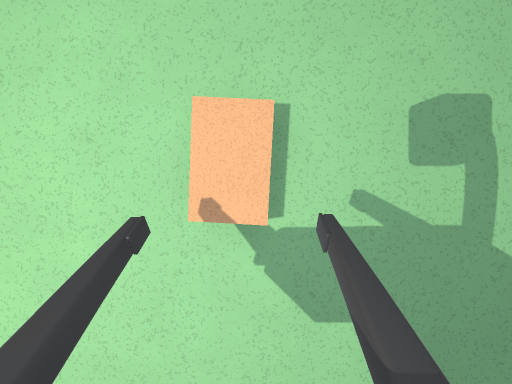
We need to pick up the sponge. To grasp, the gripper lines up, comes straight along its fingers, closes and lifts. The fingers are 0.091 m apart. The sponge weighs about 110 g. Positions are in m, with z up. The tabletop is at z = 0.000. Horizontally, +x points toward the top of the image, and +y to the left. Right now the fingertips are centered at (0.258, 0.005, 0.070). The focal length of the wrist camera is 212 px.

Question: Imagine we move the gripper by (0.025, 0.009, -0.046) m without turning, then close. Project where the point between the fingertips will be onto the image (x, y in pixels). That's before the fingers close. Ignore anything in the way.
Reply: (227, 176)

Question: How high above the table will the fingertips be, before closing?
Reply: 0.024 m

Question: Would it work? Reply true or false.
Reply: true

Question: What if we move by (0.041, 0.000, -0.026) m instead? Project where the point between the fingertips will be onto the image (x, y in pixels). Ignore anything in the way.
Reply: (236, 152)

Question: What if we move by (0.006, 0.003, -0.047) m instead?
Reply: (236, 202)
